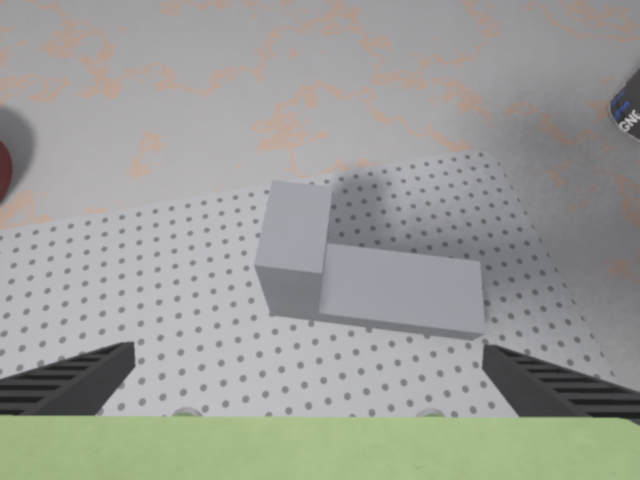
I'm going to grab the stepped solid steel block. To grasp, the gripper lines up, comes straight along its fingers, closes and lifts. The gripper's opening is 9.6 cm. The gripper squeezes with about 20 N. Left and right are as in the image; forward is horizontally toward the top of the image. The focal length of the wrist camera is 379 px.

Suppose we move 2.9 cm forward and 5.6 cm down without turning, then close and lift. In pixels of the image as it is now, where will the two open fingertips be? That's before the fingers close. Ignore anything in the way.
(202, 308) and (418, 310)

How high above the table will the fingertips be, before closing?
3.2 cm

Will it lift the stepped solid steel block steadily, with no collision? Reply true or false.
false

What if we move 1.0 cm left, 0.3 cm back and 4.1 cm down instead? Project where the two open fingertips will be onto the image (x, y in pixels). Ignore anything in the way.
(153, 381) and (413, 382)

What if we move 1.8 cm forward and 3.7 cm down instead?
(185, 323) and (434, 325)

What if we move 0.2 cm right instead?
(140, 354) and (488, 356)

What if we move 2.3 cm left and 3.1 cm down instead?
(103, 369) and (380, 371)

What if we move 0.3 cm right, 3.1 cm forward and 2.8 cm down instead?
(191, 282) and (443, 285)

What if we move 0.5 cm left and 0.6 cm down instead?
(124, 357) and (455, 360)

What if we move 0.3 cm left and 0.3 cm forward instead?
(126, 341) and (469, 344)
